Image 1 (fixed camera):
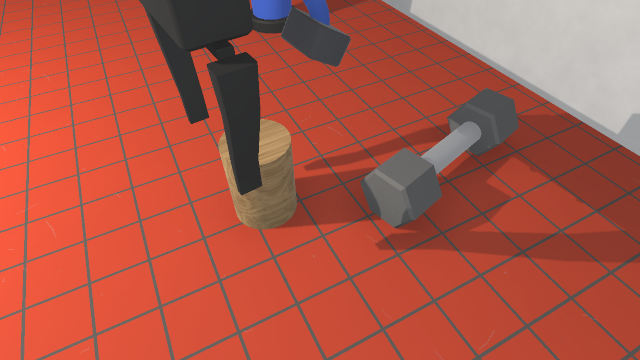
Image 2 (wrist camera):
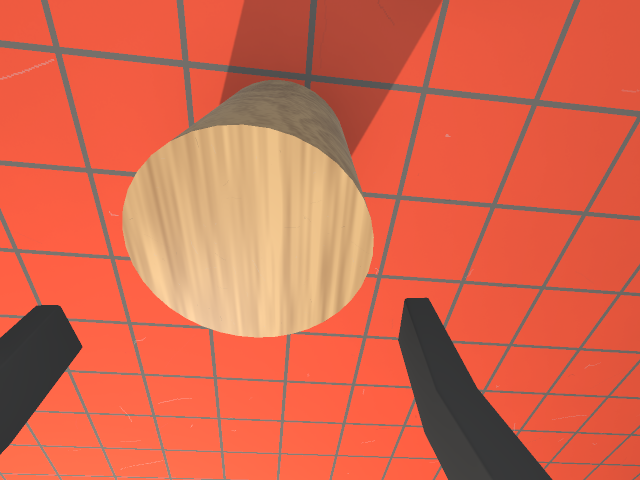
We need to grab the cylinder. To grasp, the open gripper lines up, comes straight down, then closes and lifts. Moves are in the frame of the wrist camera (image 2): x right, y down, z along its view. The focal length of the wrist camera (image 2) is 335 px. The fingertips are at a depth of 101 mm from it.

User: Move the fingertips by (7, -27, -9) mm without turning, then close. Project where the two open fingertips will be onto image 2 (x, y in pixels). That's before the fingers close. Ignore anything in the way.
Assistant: (74, 236) and (434, 230)

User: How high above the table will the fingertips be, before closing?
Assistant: 76 mm

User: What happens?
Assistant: It's held firmly, and lifts cleanly.

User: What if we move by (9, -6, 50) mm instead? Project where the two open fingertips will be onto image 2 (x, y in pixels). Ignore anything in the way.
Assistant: (174, 284) and (393, 280)

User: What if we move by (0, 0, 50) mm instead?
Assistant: (154, 298) and (374, 294)

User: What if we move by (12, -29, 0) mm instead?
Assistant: (110, 231) and (439, 225)

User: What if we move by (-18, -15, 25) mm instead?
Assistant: (74, 271) and (338, 266)

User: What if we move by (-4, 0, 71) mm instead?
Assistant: (166, 291) and (359, 287)
